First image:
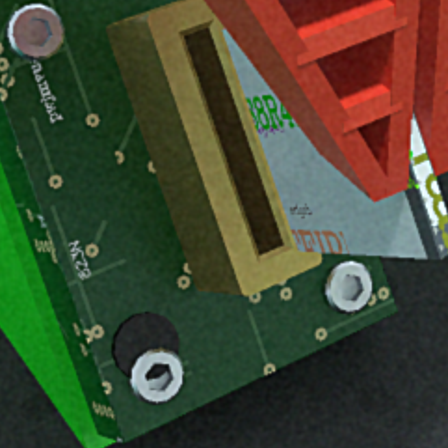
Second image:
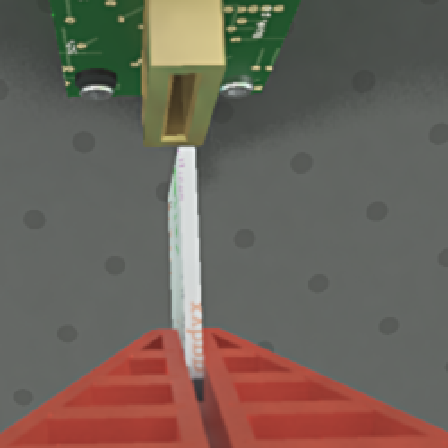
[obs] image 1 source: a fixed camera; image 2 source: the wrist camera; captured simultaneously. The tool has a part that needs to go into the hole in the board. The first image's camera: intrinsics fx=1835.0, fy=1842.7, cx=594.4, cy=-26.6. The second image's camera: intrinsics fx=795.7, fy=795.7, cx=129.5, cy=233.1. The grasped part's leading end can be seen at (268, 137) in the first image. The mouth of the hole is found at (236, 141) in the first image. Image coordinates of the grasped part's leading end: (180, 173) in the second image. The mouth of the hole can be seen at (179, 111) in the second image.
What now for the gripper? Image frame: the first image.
It's lined up and straight, so push it straight in.
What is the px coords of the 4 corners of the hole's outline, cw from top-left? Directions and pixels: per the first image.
(185, 35), (211, 26), (286, 245), (261, 256)
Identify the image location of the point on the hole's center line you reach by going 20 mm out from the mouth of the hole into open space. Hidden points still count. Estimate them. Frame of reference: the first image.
(312, 135)
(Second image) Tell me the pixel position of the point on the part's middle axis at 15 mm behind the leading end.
(184, 277)
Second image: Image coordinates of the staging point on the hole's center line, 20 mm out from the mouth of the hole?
(184, 245)
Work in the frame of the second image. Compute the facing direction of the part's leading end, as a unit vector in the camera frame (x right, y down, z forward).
[-0.02, -0.98, 0.21]
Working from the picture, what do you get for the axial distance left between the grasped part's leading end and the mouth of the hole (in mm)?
9.6
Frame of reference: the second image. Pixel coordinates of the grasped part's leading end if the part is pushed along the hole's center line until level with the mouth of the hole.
(178, 110)
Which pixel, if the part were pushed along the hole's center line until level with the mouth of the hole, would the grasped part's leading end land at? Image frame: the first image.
(234, 140)
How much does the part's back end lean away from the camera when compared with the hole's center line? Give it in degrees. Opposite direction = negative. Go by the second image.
0
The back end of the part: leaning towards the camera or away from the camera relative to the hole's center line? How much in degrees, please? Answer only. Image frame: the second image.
0°
